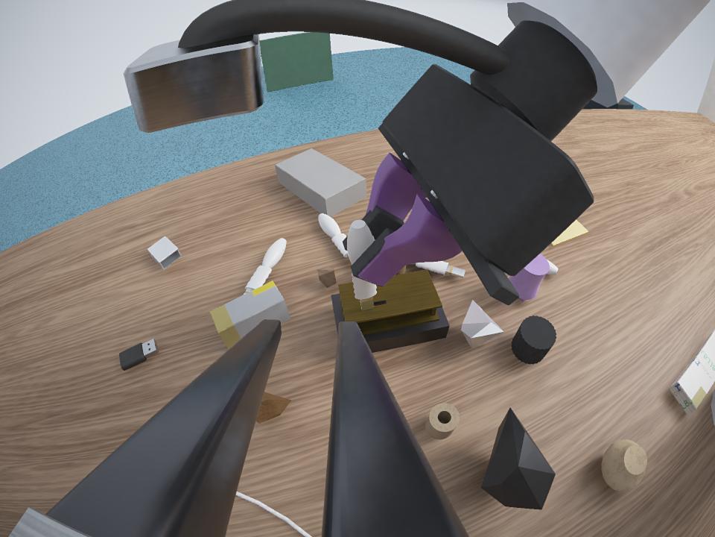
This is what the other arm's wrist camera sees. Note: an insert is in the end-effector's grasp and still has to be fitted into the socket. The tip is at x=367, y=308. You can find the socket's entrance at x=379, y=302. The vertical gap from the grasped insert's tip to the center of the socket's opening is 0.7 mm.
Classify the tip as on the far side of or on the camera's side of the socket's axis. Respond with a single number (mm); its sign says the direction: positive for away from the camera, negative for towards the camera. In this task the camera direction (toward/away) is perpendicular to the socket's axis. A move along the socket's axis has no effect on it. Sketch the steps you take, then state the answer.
Tip at x=367, y=308, socket at x=379, y=302
Gap along the axis ≈ 0.7 mm
Pushed straight in, it lands at x=367, y=308
Its miss has a component of 5.5 px towards the camera
Scale that way ≈ 1.25 px/mm
Offset = 5.5 / 1.25 = 4.4 mm
Final answer: -4.4
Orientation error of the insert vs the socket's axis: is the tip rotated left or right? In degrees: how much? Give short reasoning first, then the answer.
Tip at x=367, y=308
50 mm back along its center line: x=361, y=257
If it were straight, that would be at x=365, y=251
The difference has a component of 3.1 px left
At about 1.9 px/mm, that's 3.1 / 1.9 = 1.6 mm
Its tail end leans asin(1.6 / 50) = 2° that way, so its tip points right
Final answer: 2° right
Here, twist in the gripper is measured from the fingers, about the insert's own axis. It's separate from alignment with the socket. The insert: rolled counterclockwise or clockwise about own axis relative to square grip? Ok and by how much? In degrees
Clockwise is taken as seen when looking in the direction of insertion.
0°
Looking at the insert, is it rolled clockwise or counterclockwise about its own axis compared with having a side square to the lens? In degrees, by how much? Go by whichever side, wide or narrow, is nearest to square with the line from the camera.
10° counterclockwise
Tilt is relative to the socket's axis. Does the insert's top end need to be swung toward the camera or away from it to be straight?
The top end needs to be swung away from the camera.
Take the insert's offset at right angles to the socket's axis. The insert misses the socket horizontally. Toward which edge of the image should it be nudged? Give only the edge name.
right
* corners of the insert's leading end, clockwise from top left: x=361, y=308, x=372, y=305, x=373, y=307, x=361, y=311
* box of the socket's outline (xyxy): [373, 300, 386, 305]
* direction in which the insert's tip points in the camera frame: [0.08, 0.61, 0.79]
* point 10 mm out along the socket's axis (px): x=379, y=293
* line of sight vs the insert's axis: 32°
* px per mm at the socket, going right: 1.5
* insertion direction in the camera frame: [0.04, 0.68, 0.73]
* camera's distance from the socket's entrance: 22.8 cm
